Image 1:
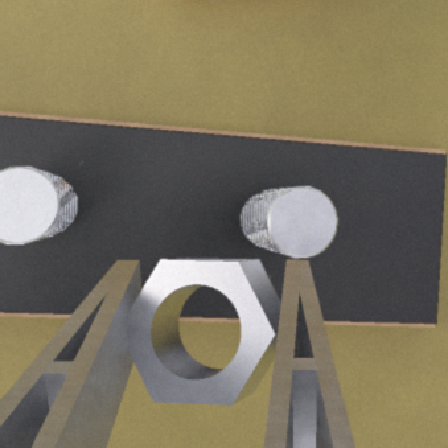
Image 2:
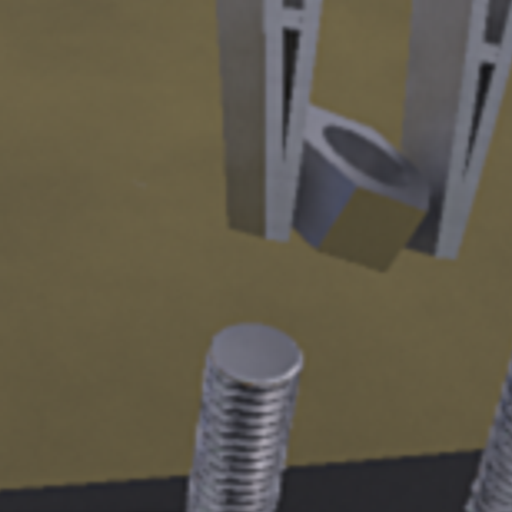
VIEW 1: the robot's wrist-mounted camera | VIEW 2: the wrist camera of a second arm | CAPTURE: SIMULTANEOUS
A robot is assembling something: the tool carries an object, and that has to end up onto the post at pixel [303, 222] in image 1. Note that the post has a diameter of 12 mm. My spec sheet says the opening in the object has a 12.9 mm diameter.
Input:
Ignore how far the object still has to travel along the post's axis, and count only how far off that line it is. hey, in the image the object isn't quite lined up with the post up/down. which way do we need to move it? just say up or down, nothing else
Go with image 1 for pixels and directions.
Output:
up
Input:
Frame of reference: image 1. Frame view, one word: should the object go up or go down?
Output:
up
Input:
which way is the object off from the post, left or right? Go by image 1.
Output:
left
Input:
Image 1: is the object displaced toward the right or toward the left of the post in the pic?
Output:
toward the left
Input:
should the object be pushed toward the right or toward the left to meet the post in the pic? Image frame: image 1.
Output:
toward the right
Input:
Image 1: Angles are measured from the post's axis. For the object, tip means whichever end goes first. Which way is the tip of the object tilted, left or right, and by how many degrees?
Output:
Right, 24 degrees
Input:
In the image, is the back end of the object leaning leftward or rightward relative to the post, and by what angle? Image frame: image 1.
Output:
Leftward, 24°
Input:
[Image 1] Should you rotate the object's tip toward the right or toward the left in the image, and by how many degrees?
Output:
Toward the left, 24°
